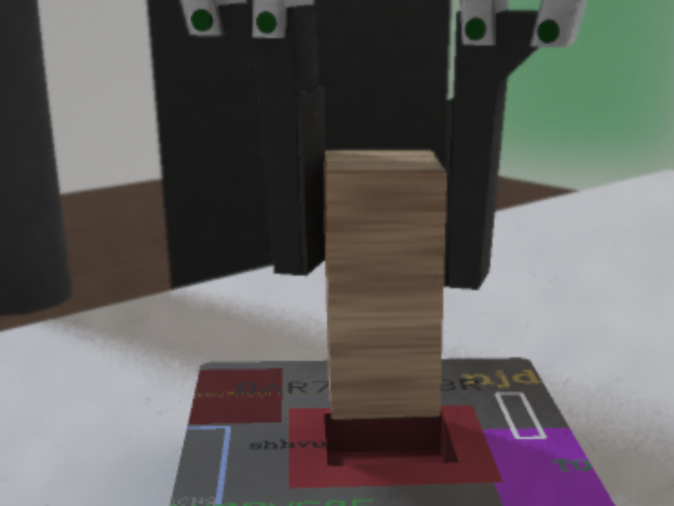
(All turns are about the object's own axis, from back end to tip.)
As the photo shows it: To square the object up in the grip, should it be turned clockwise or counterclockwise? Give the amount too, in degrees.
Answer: Clockwise, 19 degrees
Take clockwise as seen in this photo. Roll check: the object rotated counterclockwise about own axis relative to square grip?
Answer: Yes
